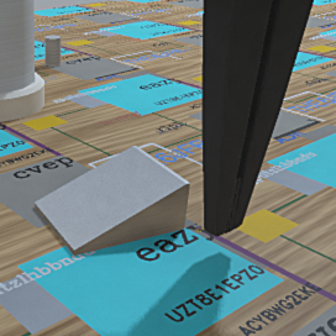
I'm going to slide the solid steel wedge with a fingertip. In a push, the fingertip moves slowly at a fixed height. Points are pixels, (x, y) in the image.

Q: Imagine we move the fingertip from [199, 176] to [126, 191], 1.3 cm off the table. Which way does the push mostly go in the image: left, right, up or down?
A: left

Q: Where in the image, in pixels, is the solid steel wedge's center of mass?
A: [121, 199]

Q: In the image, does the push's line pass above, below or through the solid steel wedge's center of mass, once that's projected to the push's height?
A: Through it

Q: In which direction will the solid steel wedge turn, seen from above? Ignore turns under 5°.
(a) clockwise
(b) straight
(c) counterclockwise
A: b
